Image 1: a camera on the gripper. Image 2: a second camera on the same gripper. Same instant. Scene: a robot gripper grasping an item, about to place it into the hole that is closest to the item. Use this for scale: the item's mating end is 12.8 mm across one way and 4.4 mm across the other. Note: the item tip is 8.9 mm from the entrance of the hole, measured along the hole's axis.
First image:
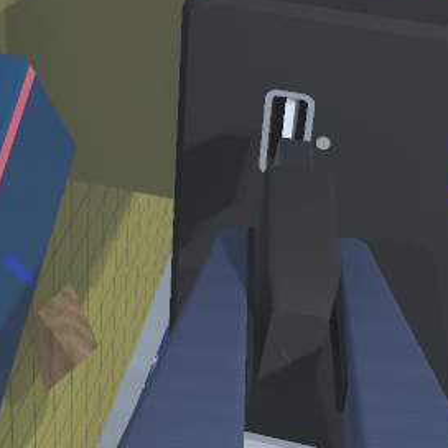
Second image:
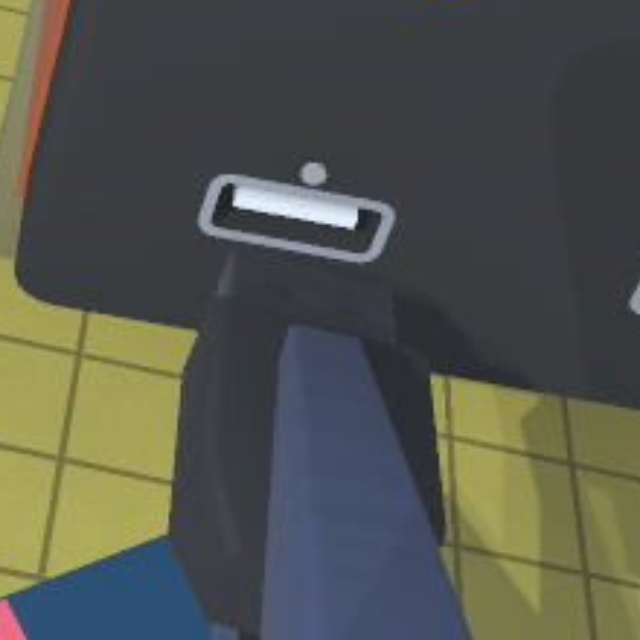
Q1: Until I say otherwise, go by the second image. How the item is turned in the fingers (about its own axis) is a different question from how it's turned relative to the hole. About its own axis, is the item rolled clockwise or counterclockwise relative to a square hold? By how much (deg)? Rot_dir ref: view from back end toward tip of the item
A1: Clockwise, 5 degrees

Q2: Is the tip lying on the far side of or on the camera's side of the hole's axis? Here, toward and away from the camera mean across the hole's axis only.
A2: Camera's side

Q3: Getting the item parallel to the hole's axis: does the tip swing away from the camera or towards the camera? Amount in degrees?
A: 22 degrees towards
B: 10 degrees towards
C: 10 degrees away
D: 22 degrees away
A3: B

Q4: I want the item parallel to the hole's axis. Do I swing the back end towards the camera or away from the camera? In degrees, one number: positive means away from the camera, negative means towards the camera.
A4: +10

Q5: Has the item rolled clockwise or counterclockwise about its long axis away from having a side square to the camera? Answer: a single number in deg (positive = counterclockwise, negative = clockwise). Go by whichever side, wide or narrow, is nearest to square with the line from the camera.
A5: -20

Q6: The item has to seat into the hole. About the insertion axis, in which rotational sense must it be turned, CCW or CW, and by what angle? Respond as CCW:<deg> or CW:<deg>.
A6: CCW:5

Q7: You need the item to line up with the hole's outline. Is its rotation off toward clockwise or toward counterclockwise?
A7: It's off toward clockwise.
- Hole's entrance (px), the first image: (286, 135)
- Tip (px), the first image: (287, 176)
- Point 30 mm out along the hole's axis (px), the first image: (247, 288)
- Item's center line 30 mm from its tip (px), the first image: (291, 343)
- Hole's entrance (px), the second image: (296, 219)
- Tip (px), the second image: (304, 288)
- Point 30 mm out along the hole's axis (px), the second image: (308, 536)
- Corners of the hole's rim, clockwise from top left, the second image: (223, 181), (385, 212), (367, 255), (208, 225)
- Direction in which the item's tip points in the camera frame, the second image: [0.07, -0.43, 0.90]
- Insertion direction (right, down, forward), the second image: [0.03, -0.58, 0.81]
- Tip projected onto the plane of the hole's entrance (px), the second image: (300, 206)
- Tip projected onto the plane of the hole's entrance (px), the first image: (296, 137)
